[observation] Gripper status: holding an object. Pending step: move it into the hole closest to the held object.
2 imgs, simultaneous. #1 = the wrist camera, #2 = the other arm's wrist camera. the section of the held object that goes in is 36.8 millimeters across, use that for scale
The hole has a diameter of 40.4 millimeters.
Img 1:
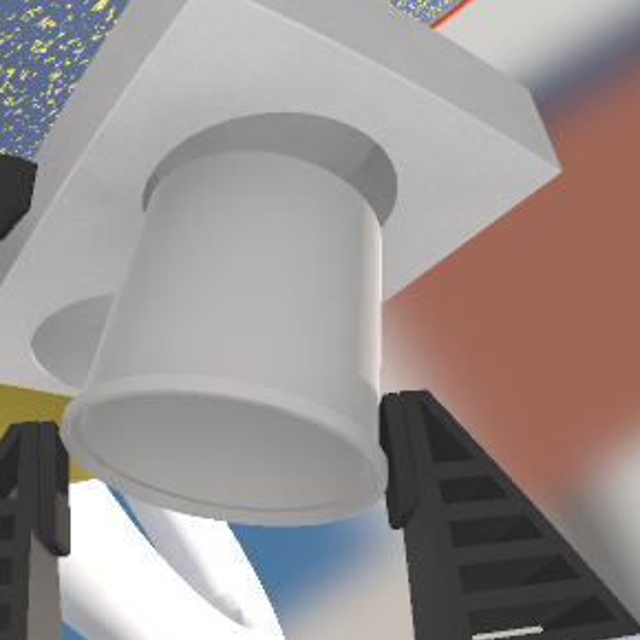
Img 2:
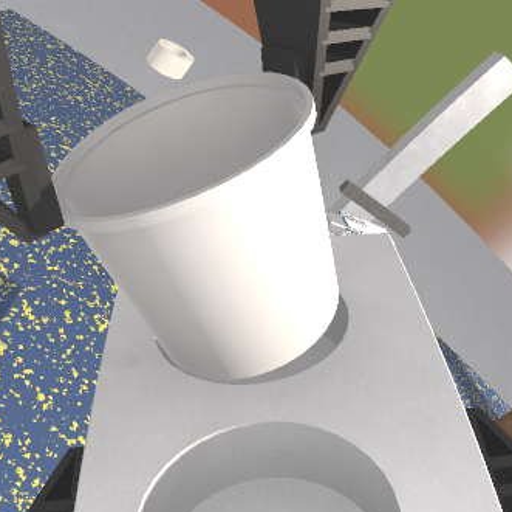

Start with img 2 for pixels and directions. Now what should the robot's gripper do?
Swing the object's back end 11.8 degrees right and 6.6 degrees away from the camera, pivoting on its leading end. Move the object 2.3 mm away from the camera. Then push it straight in.
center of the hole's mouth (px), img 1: (271, 204)
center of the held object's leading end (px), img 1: (263, 233)
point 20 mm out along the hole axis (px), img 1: (285, 309)
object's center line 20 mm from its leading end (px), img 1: (243, 341)
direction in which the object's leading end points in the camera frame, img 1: [0.15, -0.91, 0.38]
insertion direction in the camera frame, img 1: [-0.09, -0.92, 0.38]
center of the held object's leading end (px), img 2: (247, 306)
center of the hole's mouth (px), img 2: (250, 316)
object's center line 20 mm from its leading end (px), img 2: (214, 228)
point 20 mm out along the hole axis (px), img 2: (241, 232)
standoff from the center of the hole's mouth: 4.5 mm
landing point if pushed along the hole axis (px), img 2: (249, 323)
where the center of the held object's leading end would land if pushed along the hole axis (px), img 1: (260, 211)
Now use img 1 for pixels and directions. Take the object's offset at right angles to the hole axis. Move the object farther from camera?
No
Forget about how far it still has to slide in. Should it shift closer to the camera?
Yes
